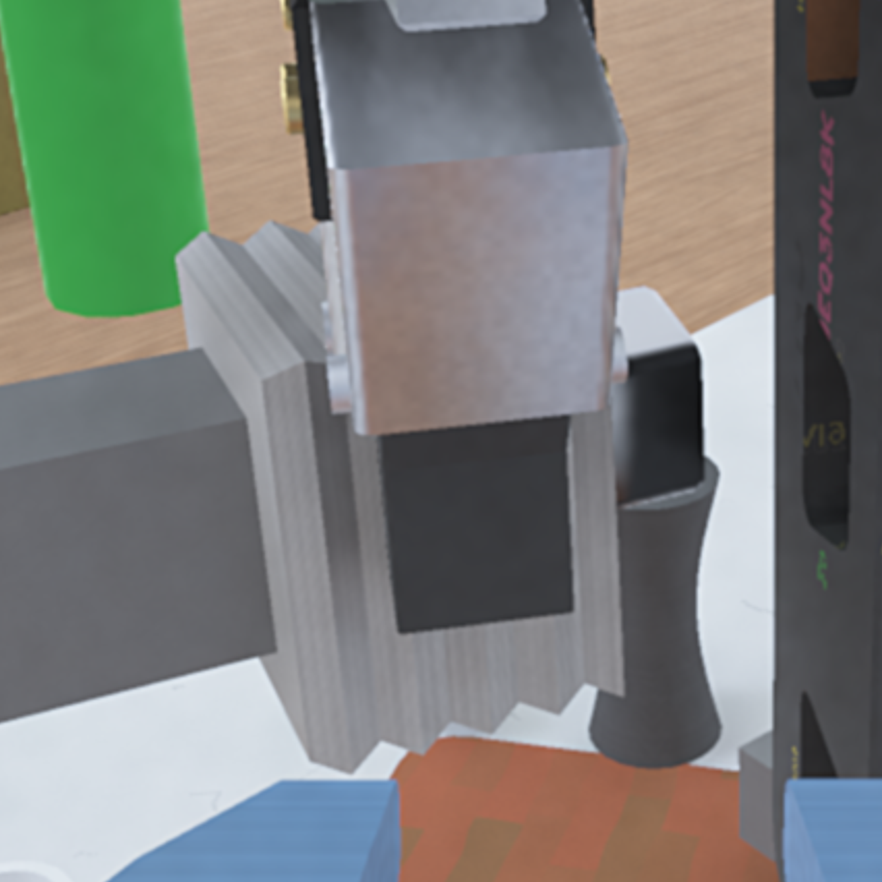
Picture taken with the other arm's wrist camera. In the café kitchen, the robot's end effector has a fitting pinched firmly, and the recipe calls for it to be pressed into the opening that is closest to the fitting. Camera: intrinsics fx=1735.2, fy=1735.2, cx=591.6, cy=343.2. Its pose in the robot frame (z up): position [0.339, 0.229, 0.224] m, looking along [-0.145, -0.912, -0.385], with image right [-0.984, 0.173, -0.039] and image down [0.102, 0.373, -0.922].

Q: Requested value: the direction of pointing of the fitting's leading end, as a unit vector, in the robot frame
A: [-0.97, -0.24, 0.00]
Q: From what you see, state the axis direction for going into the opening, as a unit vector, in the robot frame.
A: [-1.00, 0.00, 0.00]
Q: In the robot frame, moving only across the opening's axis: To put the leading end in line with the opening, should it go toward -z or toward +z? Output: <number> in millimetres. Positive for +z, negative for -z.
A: -0.2
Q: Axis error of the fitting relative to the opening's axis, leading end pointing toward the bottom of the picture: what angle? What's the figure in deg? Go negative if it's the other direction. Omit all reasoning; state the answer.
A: -6
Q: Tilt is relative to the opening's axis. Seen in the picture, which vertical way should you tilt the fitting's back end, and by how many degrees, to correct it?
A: Up, 6°
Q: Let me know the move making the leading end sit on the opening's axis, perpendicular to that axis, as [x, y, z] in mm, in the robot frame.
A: [0.0, 13.6, -0.2]
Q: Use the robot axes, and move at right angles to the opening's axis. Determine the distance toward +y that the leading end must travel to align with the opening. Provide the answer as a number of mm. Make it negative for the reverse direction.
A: 13.6
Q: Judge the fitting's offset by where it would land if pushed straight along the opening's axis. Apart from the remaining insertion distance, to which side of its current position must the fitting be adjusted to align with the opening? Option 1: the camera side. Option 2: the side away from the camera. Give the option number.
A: 1
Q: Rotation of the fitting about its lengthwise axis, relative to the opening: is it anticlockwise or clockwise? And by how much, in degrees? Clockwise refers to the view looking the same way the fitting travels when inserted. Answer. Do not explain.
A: 1° anticlockwise
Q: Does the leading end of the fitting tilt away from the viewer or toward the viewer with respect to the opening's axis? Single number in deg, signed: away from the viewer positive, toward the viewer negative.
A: 12
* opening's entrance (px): (825,438)
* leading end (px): (677,398)
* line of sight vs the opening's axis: 74°
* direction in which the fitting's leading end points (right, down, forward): [0.91, -0.19, 0.36]
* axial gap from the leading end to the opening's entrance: 13.1 mm
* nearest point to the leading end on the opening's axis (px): (705,452)
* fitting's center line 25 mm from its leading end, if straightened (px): (455,422)
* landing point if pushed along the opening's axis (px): (790,386)
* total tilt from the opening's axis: 14°
